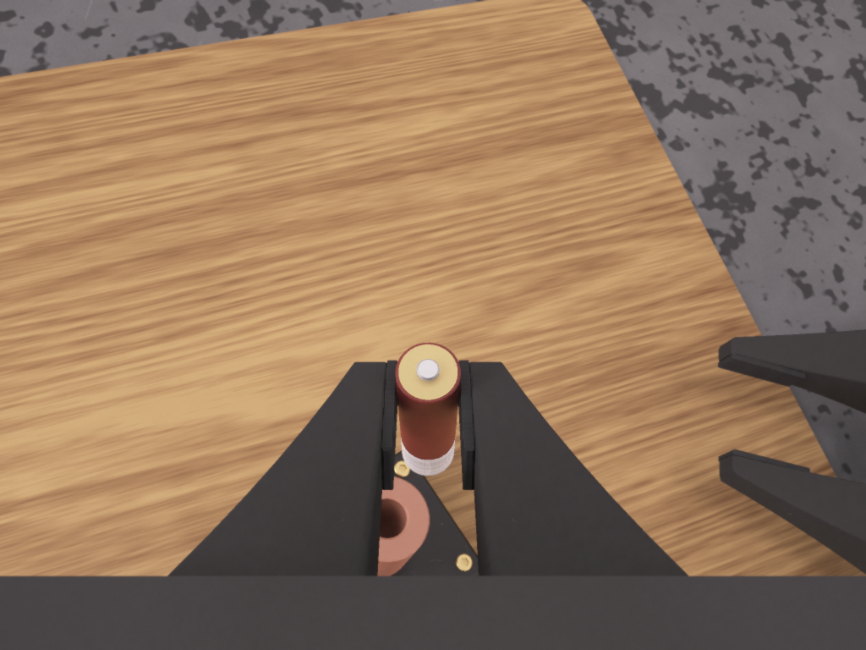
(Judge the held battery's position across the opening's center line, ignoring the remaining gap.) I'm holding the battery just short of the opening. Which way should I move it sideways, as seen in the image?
Right.
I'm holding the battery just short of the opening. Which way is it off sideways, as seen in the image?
Left.
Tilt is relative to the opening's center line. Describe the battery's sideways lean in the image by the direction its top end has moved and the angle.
Left, 10.4°
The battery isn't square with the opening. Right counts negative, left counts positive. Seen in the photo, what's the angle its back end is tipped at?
10.4°
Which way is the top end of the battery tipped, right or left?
It's tipped left.
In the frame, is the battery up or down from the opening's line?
It's down from the line in the frame.
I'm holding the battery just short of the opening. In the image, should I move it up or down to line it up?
up
